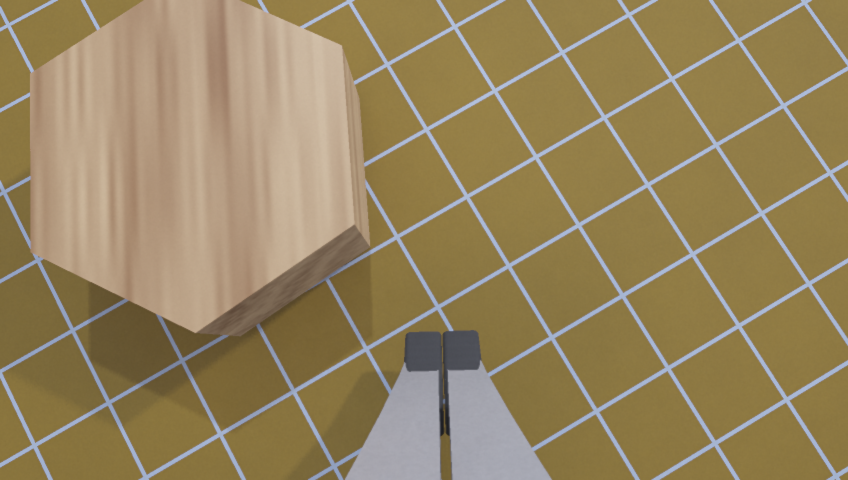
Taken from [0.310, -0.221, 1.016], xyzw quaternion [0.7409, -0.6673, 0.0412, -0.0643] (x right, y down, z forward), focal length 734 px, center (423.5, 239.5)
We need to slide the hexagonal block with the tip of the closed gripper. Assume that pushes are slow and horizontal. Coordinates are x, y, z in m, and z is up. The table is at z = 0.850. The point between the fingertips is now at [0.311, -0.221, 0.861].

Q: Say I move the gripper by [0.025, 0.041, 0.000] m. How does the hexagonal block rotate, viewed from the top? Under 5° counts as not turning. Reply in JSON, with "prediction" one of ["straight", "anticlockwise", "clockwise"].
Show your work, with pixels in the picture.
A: The push goes from [442, 345] to [267, 207].
In the picture, it goes mostly left.
The center of mass is at [213, 166]. Projected to the push's height, it's at [219, 171].
The push's line passes through the center of mass.
Pushing left, through the center of mass, slides it with almost no turn.
Answer: {"prediction": "straight"}
